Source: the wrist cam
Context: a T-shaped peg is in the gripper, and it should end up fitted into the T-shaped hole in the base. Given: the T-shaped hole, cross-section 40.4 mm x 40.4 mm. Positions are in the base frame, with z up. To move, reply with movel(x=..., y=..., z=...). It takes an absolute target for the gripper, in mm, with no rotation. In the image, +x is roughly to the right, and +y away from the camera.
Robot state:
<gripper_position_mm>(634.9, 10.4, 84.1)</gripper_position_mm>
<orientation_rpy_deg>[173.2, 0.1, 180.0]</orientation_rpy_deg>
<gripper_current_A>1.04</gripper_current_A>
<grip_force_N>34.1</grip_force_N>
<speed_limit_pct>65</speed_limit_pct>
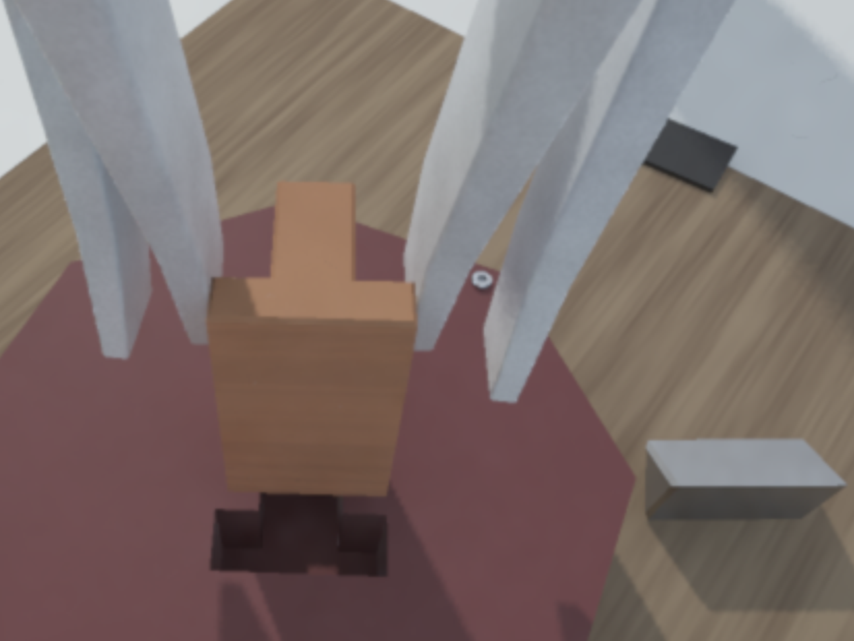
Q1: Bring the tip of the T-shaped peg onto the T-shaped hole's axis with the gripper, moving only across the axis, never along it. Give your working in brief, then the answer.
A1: Now at (634.9, 10.4, 84.1)
Move by (-1.3, -12.8, 0.0)
x: 634.9 - 1.3 = 633.6
y: 10.4 - 12.8 = -2.4
z: 84.1 + 0.0 = 84.1
Answer: movel(x=633.6, y=-2.4, z=84.1)

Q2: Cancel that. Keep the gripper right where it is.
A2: movel(x=634.9, y=10.4, z=84.1)
